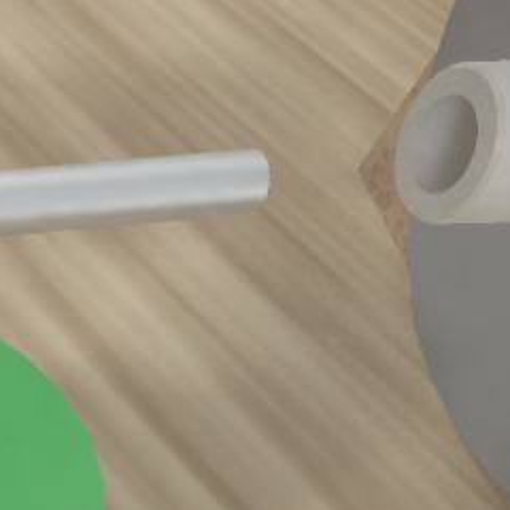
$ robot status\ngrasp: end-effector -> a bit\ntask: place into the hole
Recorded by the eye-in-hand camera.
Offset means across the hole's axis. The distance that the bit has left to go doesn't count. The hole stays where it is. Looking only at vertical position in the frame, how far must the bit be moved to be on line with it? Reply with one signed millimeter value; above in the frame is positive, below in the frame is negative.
+2.9 mm

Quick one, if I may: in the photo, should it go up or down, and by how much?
Up, 2.9 mm

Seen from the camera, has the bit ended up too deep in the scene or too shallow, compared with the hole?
Too deep

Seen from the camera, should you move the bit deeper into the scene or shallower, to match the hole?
Shallower

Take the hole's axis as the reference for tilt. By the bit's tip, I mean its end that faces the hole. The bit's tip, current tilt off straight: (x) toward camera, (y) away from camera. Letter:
y

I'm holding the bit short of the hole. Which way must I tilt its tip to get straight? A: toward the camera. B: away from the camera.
A

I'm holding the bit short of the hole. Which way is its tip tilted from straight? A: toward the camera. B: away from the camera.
B

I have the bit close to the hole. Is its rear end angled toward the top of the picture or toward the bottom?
Bottom

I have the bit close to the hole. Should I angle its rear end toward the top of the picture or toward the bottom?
Top

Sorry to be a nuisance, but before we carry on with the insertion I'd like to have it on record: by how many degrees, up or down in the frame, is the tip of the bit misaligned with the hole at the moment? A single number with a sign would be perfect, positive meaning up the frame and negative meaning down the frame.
+3°
